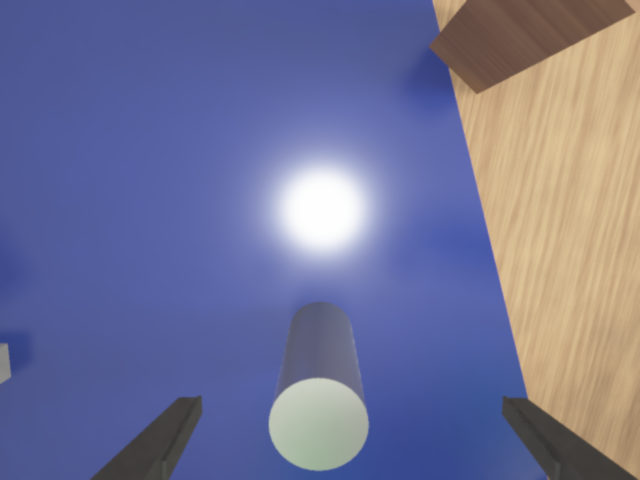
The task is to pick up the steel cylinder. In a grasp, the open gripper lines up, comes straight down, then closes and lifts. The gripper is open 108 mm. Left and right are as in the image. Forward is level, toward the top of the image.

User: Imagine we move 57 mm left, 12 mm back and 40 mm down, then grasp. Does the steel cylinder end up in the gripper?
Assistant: No

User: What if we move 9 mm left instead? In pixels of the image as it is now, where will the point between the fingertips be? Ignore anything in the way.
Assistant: (327, 404)

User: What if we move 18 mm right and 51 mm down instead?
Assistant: (383, 349)

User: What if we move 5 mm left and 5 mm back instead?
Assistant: (337, 416)

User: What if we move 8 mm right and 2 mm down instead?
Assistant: (372, 402)

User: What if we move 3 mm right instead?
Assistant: (359, 404)

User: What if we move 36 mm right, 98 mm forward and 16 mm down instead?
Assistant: (452, 129)

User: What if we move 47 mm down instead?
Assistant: (345, 351)
